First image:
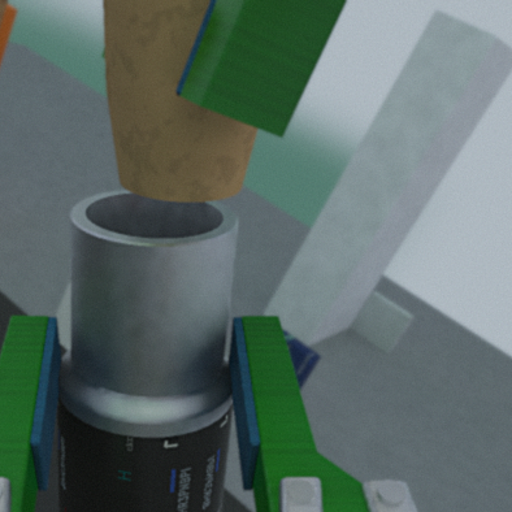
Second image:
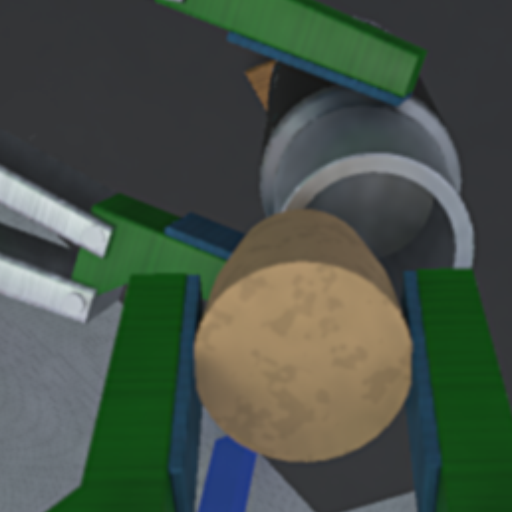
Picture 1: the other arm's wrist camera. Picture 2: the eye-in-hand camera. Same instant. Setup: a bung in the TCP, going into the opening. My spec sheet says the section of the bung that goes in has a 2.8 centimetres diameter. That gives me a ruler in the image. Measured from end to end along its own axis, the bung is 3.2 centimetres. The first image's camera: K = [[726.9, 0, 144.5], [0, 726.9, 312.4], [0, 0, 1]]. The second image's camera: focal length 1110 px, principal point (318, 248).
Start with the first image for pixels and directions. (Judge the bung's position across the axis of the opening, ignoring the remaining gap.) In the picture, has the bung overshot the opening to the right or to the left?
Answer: It has overshot to the right.
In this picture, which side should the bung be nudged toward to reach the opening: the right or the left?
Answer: It should be nudged toward the left.
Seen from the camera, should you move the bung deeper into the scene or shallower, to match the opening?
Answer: Deeper
